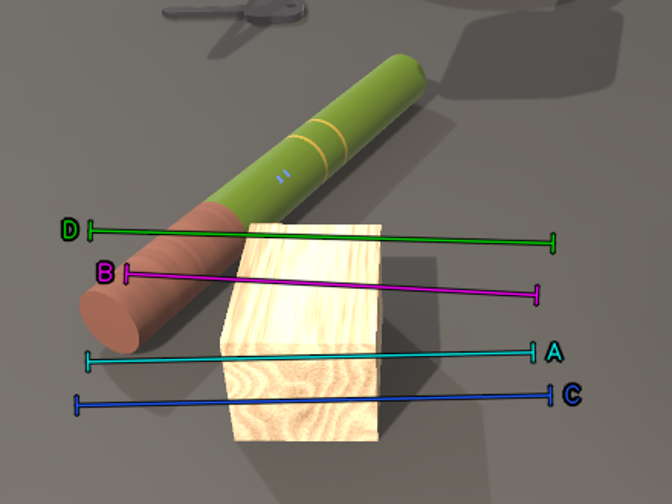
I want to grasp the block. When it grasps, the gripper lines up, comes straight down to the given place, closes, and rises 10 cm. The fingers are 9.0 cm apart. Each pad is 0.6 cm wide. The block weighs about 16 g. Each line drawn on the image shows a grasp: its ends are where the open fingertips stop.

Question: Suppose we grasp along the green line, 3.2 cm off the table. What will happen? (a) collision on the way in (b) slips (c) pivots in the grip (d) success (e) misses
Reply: e
